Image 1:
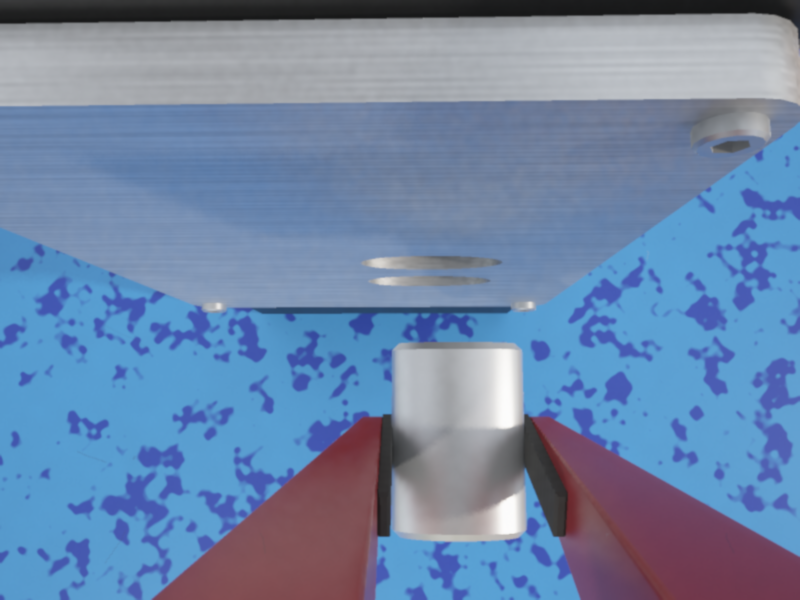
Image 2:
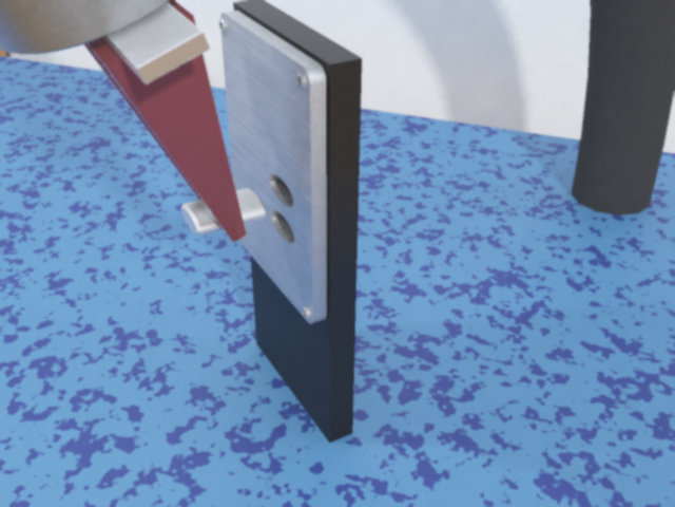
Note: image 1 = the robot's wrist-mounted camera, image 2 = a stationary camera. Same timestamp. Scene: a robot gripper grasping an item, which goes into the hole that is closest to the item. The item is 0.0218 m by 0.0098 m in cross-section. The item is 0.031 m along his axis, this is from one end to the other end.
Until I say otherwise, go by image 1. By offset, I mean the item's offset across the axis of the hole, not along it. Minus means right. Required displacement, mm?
4.2 mm
